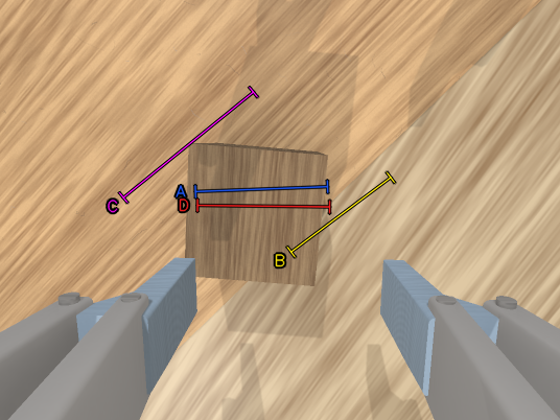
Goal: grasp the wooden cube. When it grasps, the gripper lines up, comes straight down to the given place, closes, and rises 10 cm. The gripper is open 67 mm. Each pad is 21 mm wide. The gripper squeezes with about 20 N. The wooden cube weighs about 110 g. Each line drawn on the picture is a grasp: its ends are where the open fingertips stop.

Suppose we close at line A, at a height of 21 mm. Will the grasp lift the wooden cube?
Yes
